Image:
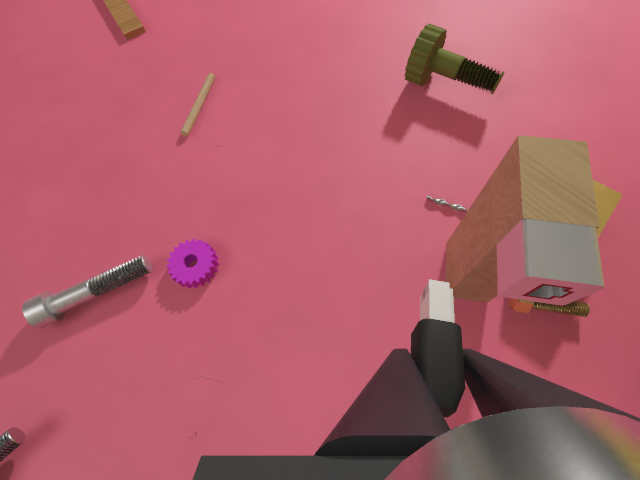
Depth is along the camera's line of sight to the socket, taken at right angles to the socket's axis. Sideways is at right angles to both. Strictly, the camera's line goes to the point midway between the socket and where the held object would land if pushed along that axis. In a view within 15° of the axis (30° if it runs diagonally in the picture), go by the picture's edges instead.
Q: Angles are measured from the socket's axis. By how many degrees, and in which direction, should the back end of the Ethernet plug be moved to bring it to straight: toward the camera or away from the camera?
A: 13°, away from the camera

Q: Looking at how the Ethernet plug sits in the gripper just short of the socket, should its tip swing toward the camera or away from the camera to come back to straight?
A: Its tip should swing 13° toward the camera.

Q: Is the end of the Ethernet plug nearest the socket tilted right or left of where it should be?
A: left

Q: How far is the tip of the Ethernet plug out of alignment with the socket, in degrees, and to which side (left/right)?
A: 5 degrees, left

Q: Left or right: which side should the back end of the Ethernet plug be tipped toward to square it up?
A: Left

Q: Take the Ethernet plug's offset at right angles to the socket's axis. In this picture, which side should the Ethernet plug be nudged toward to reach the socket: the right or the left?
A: It should be nudged toward the right.
